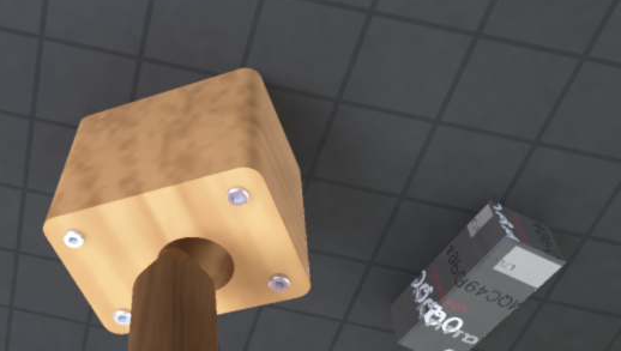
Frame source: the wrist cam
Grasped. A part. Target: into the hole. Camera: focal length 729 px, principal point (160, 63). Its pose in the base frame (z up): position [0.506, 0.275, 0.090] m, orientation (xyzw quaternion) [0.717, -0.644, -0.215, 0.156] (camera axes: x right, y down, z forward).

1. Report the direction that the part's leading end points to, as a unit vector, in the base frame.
[-0.06, 0.08, -1.00]
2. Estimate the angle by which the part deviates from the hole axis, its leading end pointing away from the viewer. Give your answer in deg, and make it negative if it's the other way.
+3
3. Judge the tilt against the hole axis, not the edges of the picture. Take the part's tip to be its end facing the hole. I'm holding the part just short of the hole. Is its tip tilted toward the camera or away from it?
Away from the camera.
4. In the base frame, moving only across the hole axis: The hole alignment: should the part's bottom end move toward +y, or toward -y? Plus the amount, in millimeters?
-y, 4 mm
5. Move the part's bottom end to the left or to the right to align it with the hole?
right
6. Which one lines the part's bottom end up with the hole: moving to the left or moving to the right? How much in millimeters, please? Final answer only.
right, 4 mm
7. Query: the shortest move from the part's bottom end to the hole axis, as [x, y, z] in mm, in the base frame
[-4.2, -4.2, 0.0]
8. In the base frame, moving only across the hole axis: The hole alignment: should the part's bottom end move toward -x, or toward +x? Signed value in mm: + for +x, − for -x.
-4
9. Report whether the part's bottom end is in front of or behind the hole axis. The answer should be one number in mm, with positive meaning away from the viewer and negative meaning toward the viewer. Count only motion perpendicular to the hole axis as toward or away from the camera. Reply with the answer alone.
-4
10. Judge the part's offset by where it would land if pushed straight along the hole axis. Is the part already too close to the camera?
Yes
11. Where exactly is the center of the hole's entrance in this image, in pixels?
(195, 266)
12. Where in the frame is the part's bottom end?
(174, 257)
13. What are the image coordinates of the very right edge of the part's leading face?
(187, 258)
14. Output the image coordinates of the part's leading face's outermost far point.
(173, 267)
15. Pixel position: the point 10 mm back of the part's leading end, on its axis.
(173, 297)
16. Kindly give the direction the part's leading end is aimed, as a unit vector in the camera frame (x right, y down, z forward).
[0.03, -0.46, 0.89]
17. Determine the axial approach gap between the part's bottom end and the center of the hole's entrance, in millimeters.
3 mm
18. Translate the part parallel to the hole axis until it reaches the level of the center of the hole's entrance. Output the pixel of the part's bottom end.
(175, 247)
